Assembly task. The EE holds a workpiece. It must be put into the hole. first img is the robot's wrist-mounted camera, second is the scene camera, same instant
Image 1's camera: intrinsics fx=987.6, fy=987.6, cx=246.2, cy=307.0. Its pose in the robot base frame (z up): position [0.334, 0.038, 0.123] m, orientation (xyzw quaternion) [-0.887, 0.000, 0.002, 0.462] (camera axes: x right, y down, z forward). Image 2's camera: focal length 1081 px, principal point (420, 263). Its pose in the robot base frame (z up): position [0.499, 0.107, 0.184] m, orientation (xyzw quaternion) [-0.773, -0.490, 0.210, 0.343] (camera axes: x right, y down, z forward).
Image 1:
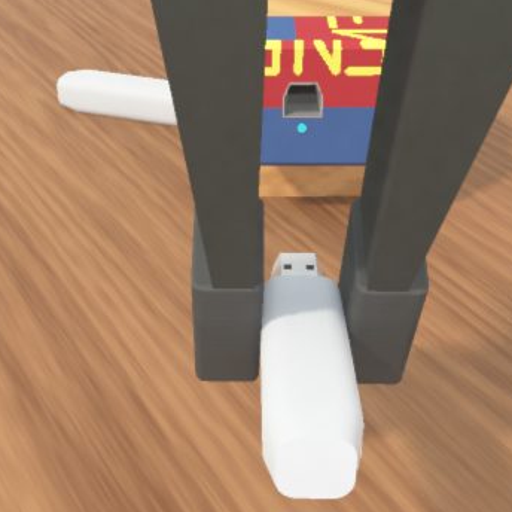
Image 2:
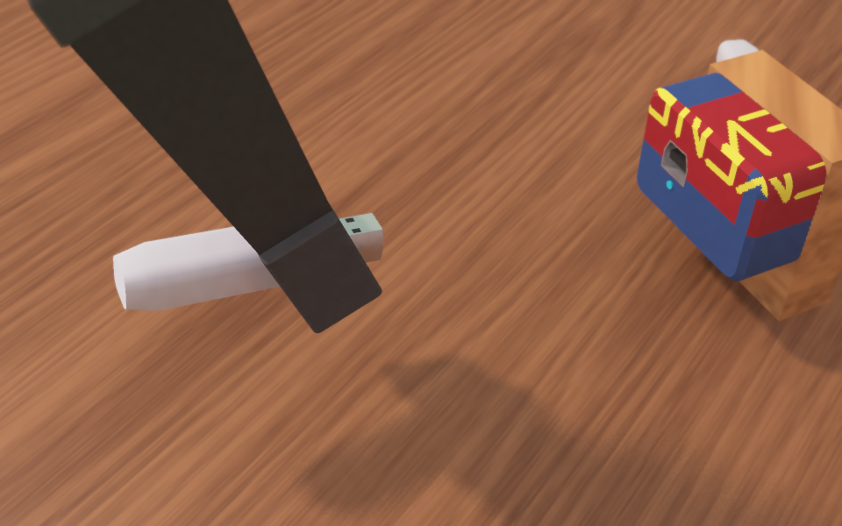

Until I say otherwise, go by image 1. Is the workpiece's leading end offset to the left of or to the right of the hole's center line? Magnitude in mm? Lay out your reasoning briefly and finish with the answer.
Tip at (296, 272), hole at (302, 100)
Gap along the axis ≈ 73.0 mm
Pushed straight in, it lands at (283, 95)
Its miss has a component of 19.0 px to the left
Scale that way ≈ 4.46 px/mm
Offset = 19.0 / 4.46 = 4.3 mm
Answer: left, 4.3 mm
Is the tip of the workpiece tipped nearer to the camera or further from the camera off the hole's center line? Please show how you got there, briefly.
If it were straight, the workpiece would be seen about 33° from end-on
It's seen about 25° from end-on
Its rear end leans 33 - 25 = 8° nearer to the camera, so its tip points further from the camera
Answer: further
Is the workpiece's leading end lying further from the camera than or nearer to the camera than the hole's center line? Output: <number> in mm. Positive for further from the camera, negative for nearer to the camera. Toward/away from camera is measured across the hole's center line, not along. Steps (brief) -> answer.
Image 1: tip at (296, 272), hole at (302, 100)
Image 2: tip at (376, 234), hole at (675, 161)
Let g be the gap along the axis, d the offset away from image 1's camera, and s the offset to the right in image 1
s ≈ -4.3 mm
In image 1 it looks 27.3 mm out along the axis: 0.4 g + 0.92 d + 0.02 s = 27.3
In image 2 it looks 62.4 mm out along the axis: 0.84 g + 0.34 d - 0.43 s = 62.4
Solving: g = 72.9 mm, d = -1.9 mm
Answer: -1.9
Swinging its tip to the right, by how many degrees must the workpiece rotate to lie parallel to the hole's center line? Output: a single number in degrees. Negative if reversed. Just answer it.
1
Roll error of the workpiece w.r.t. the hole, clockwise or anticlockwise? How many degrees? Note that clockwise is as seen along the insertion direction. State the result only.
clockwise, 1 degree
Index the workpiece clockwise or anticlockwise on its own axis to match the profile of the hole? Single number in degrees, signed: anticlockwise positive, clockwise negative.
1
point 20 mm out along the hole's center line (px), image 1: (307, 139)
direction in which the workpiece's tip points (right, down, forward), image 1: [0.00, -0.46, 0.89]
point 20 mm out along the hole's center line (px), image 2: (601, 184)
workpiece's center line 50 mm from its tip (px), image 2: (137, 279)
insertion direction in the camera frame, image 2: [0.90, -0.28, 0.32]
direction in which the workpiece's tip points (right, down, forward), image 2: [0.89, -0.18, 0.41]
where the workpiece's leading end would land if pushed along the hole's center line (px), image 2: (665, 147)
